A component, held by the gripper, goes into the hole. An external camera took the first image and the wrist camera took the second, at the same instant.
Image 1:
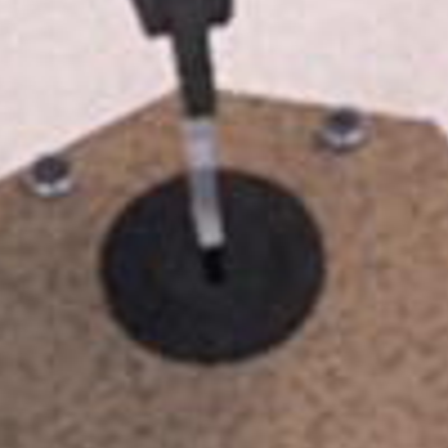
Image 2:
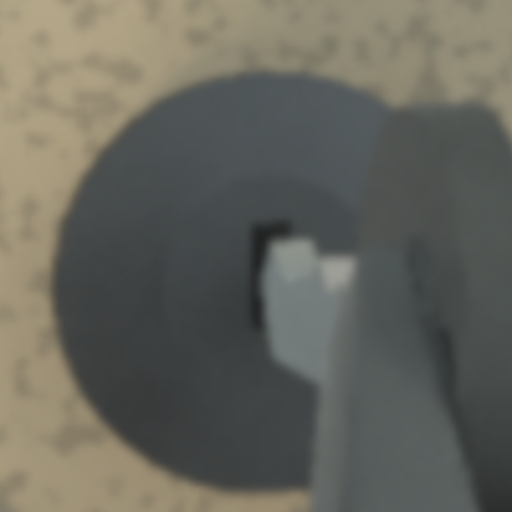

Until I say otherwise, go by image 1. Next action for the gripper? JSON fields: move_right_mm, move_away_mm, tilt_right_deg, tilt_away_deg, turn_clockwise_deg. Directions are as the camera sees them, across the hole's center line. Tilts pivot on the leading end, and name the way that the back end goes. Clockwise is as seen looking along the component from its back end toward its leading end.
{"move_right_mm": -0.1, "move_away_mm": -0.1, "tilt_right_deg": -1, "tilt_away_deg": 0, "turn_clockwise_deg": 0}
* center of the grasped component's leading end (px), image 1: (209, 237)
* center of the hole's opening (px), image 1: (211, 258)
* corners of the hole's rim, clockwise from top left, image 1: (195, 233), (217, 230), (227, 283), (205, 287)
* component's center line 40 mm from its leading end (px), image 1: (184, 10)
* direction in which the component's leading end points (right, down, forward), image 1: [-0.01, 0.58, 0.81]
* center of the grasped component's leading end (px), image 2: (283, 290)
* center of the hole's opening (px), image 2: (271, 284)
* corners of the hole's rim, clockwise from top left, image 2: (250, 222), (292, 220), (293, 345), (251, 347)
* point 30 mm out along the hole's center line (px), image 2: (386, 326)
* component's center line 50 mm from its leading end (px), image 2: (502, 380)
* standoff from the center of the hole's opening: 4.1 mm
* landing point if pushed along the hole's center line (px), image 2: (270, 285)
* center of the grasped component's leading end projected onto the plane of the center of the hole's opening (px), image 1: (212, 257)
